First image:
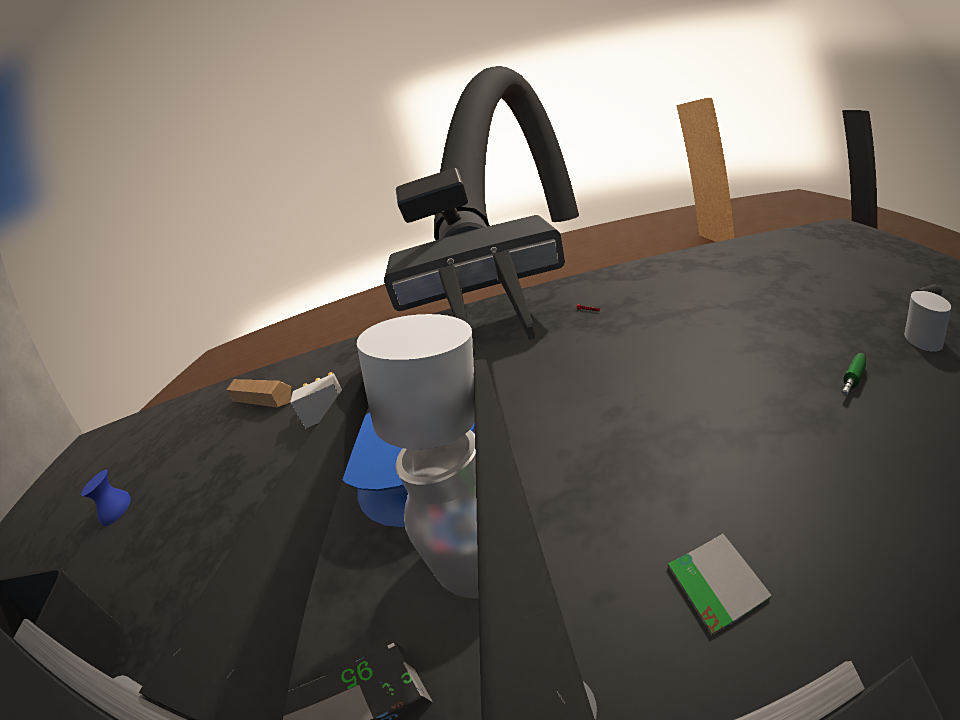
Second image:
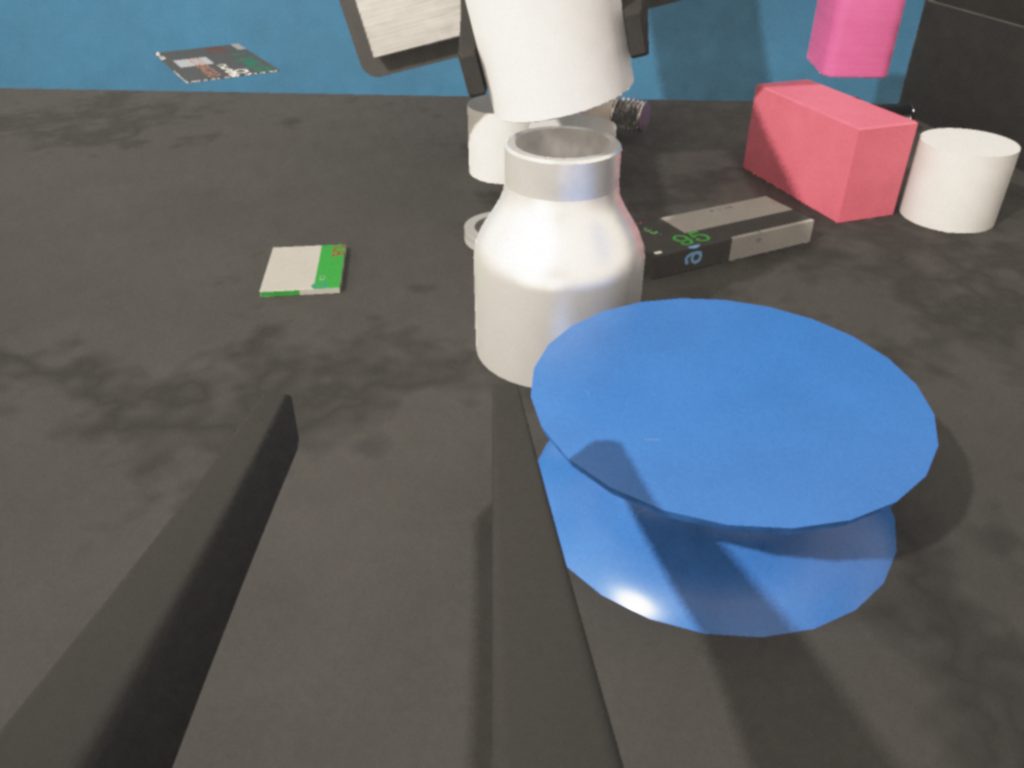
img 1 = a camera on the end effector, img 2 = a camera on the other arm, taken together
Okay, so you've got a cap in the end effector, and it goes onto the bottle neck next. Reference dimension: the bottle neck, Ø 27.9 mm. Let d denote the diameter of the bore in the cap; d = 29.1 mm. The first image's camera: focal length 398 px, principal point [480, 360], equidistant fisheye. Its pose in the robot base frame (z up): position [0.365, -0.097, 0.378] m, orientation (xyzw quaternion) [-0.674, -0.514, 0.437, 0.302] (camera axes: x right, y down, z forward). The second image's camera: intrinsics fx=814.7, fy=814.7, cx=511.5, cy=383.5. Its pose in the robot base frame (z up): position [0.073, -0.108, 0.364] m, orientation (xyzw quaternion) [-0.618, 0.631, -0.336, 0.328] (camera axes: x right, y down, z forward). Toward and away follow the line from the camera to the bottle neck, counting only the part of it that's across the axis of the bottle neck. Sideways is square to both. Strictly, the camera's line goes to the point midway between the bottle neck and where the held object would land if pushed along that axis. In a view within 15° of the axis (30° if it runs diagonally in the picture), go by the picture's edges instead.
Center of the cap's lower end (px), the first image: [424, 417]
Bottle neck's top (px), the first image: [435, 451]
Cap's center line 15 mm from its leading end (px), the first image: [418, 374]
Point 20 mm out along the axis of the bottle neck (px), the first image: [412, 400]
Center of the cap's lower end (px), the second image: [563, 96]
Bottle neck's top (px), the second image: [562, 142]
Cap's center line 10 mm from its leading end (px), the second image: [553, 51]
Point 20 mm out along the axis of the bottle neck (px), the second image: [566, 53]
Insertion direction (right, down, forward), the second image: [0.00, 0.83, 0.56]
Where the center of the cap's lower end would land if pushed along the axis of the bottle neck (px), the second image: [561, 146]
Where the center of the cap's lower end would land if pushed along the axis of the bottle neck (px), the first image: [436, 445]
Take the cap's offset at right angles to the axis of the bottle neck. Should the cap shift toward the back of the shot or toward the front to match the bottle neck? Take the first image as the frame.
Toward the front
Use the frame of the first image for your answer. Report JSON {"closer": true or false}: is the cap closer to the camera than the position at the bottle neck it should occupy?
{"closer": false}
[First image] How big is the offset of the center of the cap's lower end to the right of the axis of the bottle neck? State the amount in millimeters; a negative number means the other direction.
1.4
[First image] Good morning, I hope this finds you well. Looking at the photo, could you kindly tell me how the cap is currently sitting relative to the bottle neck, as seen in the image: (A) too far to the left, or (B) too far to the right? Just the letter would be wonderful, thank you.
B
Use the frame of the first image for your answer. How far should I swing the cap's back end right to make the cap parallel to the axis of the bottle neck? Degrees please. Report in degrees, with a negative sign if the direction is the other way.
-13
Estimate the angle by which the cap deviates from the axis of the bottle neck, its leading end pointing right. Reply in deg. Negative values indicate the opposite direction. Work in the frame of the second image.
14
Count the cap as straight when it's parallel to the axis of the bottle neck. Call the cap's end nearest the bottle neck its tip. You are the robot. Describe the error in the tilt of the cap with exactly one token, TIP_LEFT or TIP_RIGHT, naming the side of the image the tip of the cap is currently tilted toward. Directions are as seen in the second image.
TIP_RIGHT
